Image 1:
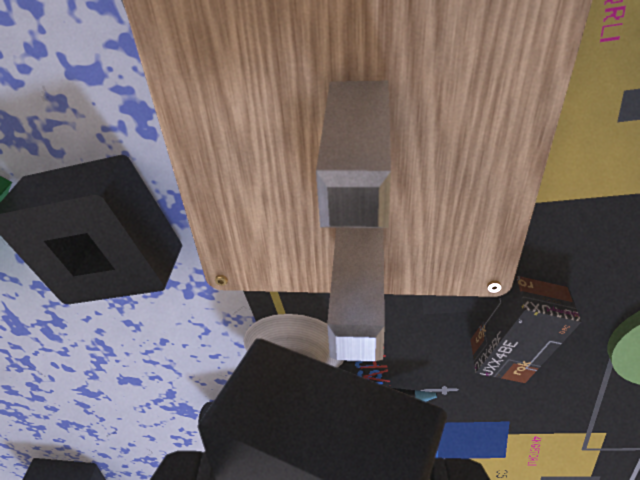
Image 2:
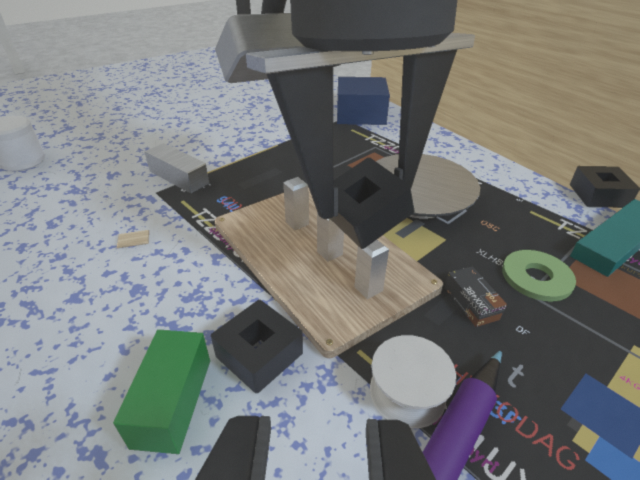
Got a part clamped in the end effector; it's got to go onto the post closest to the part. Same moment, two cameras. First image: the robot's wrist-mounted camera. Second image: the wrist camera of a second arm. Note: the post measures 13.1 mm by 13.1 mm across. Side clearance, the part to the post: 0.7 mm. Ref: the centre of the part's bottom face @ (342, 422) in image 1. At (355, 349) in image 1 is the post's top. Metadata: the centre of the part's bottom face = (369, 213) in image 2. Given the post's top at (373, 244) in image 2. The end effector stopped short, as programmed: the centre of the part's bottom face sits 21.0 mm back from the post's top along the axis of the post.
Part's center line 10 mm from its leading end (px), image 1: (321, 467)
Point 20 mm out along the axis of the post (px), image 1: (352, 429)
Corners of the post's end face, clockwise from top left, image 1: (335, 336), (375, 337), (374, 361), (337, 359)
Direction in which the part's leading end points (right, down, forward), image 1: [0.41, -0.62, 0.67]
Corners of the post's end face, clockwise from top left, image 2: (362, 243), (374, 238), (384, 246), (372, 251)
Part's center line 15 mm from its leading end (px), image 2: (363, 194)
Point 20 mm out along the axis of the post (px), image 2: (376, 217)
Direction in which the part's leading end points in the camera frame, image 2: [0.28, 0.61, 0.74]
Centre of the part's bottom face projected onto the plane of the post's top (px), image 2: (366, 242)
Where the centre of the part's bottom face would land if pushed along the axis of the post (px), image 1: (347, 337)
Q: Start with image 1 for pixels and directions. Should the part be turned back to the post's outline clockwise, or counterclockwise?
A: counterclockwise
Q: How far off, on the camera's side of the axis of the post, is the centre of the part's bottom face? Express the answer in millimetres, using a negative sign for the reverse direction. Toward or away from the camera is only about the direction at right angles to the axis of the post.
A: 4
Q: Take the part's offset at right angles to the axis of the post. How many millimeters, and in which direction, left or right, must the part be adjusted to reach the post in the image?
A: 2 mm, right
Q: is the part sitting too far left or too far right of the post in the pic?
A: too far left
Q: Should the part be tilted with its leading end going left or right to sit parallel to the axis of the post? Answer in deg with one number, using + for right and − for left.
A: -20
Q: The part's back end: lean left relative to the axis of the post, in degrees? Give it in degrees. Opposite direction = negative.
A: 20
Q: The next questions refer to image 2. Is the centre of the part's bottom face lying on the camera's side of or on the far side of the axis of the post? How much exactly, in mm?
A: Far side, 2 mm
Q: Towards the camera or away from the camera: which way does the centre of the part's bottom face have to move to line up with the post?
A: Towards
